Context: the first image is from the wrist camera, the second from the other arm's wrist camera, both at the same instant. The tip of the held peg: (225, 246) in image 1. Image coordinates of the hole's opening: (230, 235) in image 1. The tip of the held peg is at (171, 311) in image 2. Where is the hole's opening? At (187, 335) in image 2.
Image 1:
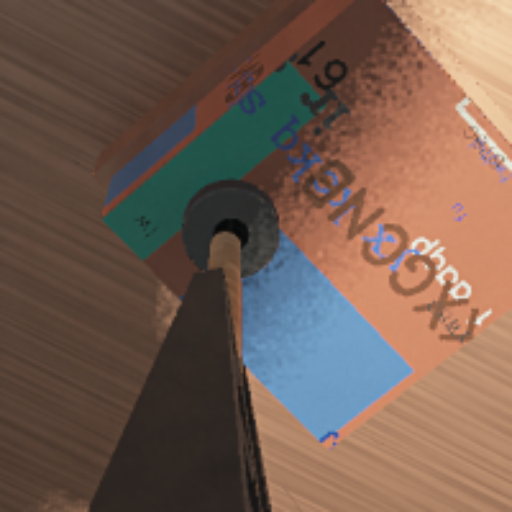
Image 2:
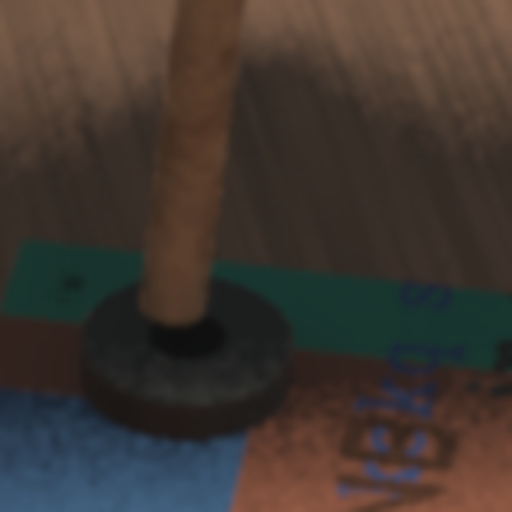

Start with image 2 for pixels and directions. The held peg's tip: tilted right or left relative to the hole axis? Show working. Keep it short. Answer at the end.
Tip at (171, 311)
20 mm back along its center line: (198, 96)
If it were straight, that would be at (178, 107)
The difference has a component of 19.9 px right
At about 12.31 px/mm, that's 19.9 / 12.31 = 1.6 mm
Its back end leans asin(1.6 / 20) = 5° that way, so its tip points left
Answer: left

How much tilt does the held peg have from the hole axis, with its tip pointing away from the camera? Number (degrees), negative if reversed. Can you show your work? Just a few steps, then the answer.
Tip at (171, 311)
20 mm back along its center line: (198, 96)
If it were straight, that would be at (178, 107)
The difference has a component of 12.8 px farther from the camera
At about 6.9 px/mm, that's 12.8 / 6.9 = 1.9 mm
Its back end leans asin(1.9 / 20) = 5° that way, so its tip points closer to the camera
Answer: -5

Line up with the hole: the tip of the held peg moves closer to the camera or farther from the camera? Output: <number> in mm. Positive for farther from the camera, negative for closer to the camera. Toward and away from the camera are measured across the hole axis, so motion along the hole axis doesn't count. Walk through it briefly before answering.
Image 2: tip at (171, 311), hole at (187, 335)
Image 1: tip at (225, 246), hole at (230, 235)
Let g be the gap along the axis, d the offset away from image 2's camera, and s the offset to the right in image 2
s ≈ -1.4 mm
In image 2 it looks 2.0 mm out along the axis: 0.81 g + 0.59 d = 2.0
In image 1 it looks 1.9 mm out along the axis: 0.44 g - 0.6 d - 0.67 s = 1.9
Solving: g = 2.4 mm, d = 0.1 mm
Answer: -0.1

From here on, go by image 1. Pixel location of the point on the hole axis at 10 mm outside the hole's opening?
(231, 261)

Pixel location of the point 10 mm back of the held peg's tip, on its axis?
(224, 266)

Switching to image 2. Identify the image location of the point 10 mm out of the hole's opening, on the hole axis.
(190, 237)

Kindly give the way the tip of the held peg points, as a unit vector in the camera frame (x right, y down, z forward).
[-0.10, 0.74, 0.67]

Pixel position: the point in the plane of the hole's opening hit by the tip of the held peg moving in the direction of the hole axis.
(170, 333)

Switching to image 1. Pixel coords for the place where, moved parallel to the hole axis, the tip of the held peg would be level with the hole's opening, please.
(225, 240)
